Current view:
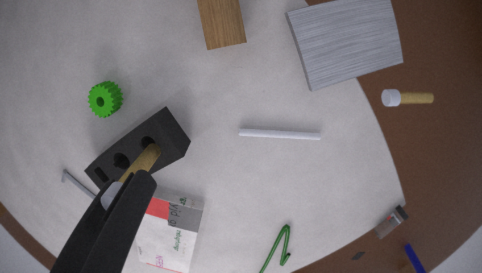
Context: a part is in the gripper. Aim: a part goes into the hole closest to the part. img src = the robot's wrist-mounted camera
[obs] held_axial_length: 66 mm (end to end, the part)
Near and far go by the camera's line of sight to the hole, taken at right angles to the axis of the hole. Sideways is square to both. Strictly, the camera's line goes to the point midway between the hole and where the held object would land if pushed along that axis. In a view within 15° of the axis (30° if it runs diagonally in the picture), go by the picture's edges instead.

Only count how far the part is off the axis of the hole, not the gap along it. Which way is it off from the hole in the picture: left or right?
Right
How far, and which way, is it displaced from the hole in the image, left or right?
7.1 mm right
